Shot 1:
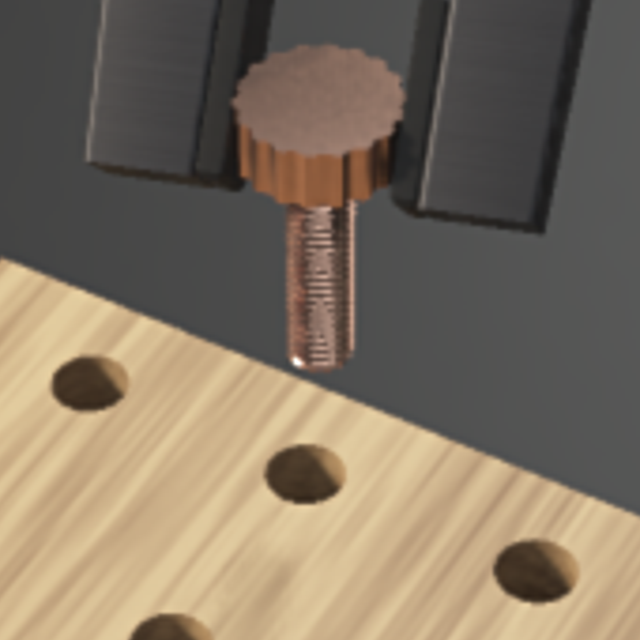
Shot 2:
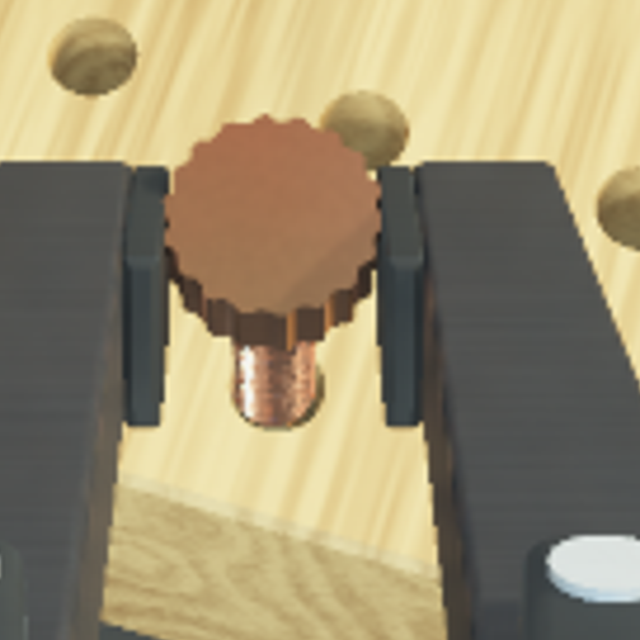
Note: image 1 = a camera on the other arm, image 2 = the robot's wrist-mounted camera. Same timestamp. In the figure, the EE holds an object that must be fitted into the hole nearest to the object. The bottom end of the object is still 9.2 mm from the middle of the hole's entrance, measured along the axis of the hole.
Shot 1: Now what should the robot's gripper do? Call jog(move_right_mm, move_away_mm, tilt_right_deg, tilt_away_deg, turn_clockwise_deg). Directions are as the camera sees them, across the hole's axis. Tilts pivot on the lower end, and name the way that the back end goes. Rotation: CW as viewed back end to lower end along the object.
jog(-1.1, -4.0, 0, 0, 0)
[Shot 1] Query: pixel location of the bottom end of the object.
(319, 349)
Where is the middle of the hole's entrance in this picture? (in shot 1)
(305, 474)
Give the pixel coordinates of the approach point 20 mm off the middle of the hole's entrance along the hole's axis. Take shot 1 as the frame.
(303, 282)
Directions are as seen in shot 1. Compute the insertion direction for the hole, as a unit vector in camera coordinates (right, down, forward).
[0.07, 0.71, 0.70]
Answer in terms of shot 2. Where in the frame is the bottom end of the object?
(273, 390)
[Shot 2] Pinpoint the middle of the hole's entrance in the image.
(277, 386)
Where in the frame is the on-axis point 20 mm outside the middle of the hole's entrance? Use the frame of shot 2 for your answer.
(277, 249)
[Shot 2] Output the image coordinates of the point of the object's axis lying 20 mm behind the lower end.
(272, 247)
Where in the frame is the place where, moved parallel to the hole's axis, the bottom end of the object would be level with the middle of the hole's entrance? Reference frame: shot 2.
(273, 448)
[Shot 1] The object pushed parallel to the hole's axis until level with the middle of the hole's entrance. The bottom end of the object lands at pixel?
(320, 434)
